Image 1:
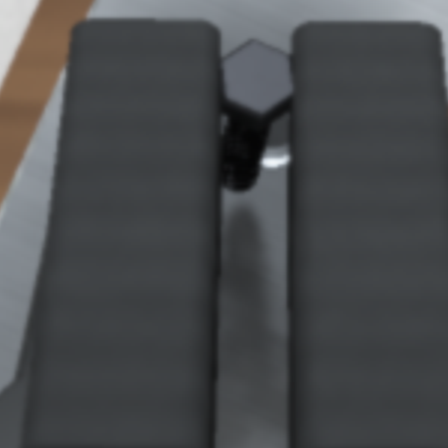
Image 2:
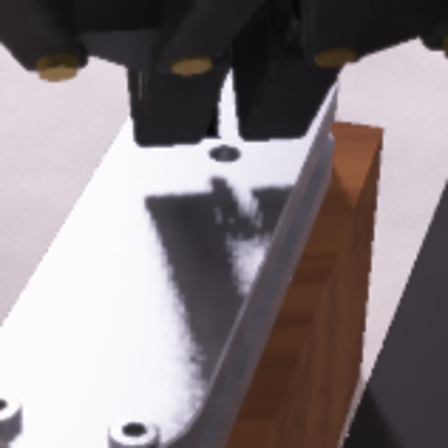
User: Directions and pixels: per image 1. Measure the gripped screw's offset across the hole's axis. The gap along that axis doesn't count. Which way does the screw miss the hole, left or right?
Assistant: left
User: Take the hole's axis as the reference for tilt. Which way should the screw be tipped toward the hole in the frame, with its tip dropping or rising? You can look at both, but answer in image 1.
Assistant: rising
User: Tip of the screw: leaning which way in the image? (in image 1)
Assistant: Left
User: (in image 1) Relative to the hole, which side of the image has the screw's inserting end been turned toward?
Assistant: Left
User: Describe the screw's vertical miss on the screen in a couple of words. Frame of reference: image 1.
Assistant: Too far down
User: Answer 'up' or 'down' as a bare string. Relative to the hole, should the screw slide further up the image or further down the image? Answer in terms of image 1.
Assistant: up
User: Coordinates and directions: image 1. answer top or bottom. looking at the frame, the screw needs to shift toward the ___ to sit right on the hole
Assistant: top
